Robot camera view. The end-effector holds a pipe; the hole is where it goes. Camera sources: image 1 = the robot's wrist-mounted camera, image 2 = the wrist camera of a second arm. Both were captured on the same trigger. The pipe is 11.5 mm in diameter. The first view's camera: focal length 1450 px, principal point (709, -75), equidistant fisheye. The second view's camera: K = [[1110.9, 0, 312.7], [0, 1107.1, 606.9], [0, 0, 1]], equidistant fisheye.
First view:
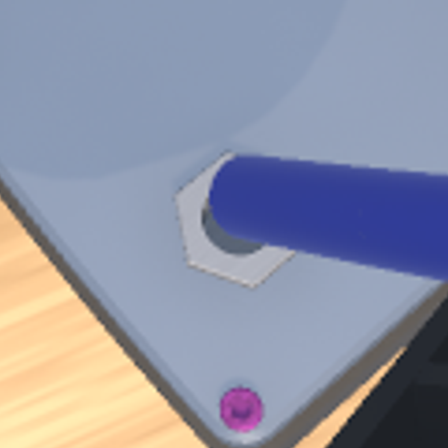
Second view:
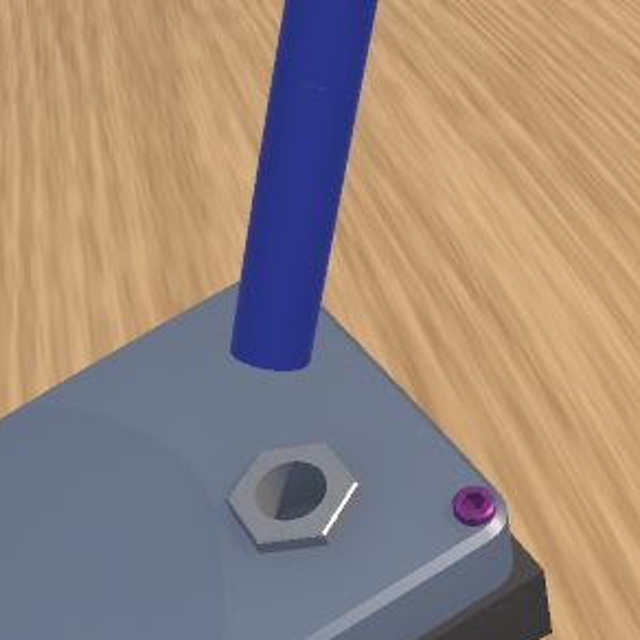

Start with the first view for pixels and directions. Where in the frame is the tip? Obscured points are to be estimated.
(247, 197)
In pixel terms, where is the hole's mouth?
(239, 217)
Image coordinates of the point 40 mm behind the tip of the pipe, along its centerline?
(408, 222)
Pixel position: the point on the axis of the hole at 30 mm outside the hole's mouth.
(237, 168)
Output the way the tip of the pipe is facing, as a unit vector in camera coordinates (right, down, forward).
[-0.71, 0.08, 0.70]
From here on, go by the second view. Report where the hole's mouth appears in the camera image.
(290, 490)
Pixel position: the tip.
(270, 354)
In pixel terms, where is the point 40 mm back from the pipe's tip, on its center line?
(317, 75)
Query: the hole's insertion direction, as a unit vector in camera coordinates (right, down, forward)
[0.21, 0.51, 0.83]
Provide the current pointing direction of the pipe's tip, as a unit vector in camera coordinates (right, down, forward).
[-0.17, 0.81, 0.56]
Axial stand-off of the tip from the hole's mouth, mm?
30.5 mm
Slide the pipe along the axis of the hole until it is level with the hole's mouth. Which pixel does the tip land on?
(316, 484)
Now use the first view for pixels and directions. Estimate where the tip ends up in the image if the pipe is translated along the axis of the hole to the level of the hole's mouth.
(248, 243)
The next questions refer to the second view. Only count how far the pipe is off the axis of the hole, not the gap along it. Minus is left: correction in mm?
-4.2 mm
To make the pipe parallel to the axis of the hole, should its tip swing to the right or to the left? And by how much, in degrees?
right, 27°
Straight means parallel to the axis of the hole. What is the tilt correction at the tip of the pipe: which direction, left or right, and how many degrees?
Right, 27°
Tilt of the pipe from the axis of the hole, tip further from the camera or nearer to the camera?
nearer
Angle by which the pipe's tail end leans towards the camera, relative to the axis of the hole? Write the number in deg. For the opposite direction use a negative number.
-18
